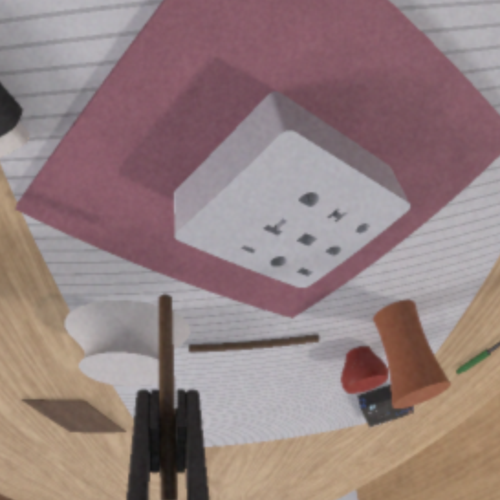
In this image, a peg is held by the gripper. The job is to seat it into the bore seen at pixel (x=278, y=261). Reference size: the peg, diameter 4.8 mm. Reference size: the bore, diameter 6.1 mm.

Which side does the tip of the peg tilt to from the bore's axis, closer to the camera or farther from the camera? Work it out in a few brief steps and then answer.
If it were straight, the peg would be seen about 58° from end-on
It's seen about 60° from end-on
Its tail end leans 60 - 58 = 2° farther from the camera, so its tip points closer to the camera
Answer: closer
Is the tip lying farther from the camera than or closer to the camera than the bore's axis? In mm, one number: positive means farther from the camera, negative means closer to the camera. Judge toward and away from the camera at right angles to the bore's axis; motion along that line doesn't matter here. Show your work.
Tip at [165, 296], bore at [278, 261]
Gap along the axis ≈ 5.5 mm
Pushed straight in, it lands at [165, 283]
Its miss has a component of 10.0 px farther from the camera
Scale that way ≈ 1.58 px/mm
Offset = 10.0 / 1.58 = 6.3 mm
Answer: 6.3
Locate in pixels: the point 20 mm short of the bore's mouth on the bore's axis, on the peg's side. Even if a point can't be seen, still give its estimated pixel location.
[288, 310]
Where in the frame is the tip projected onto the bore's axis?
[281, 274]
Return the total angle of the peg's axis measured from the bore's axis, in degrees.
2 deg
